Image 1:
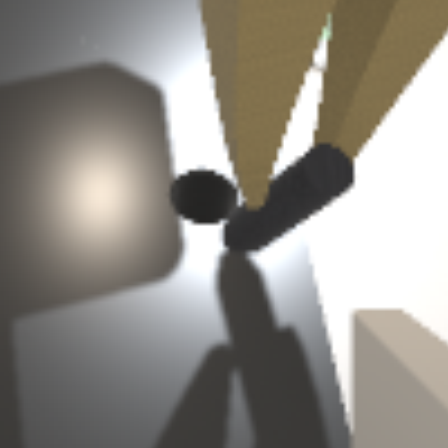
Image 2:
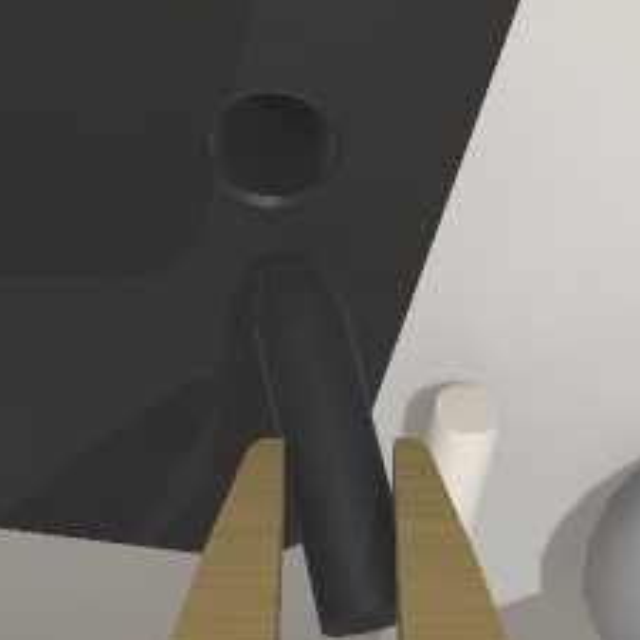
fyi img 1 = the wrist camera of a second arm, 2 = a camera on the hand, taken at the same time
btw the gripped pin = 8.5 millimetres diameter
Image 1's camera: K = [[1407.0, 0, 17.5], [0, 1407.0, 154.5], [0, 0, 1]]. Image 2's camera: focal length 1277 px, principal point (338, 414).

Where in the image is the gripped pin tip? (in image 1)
(235, 238)
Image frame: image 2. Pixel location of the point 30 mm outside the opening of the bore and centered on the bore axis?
(257, 407)
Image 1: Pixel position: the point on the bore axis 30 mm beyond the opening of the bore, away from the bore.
(220, 86)
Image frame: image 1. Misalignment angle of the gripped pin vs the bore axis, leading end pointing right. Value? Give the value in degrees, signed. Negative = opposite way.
-20.4
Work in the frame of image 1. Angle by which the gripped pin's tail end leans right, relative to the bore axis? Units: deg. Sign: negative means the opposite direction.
20.4
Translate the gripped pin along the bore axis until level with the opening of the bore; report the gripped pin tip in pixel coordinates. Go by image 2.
(289, 252)
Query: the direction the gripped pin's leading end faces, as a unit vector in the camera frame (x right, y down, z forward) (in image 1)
[-0.28, 0.36, 0.89]
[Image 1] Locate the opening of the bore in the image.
(203, 196)
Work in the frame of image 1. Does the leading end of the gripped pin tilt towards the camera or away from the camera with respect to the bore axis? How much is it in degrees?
11.3° away
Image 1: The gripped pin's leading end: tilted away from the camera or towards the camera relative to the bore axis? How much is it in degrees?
11.3° away
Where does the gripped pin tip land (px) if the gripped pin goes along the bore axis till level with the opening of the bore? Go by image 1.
(234, 247)
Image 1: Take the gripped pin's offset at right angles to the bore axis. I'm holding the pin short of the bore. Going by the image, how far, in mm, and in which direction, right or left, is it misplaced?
7 mm, right
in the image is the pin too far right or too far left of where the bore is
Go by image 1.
too far right
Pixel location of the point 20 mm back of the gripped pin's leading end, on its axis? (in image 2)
(335, 471)
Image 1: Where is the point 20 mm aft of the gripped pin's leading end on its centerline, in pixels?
(288, 199)
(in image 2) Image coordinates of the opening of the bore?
(272, 151)
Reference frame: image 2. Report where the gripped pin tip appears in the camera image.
(289, 272)
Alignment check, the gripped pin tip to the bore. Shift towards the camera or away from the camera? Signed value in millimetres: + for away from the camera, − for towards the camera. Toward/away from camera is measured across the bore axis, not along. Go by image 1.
10
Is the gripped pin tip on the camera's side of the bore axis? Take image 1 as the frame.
Yes
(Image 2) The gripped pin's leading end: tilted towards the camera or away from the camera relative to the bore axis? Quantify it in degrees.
18.8° towards
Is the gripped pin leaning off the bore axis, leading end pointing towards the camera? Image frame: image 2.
Yes
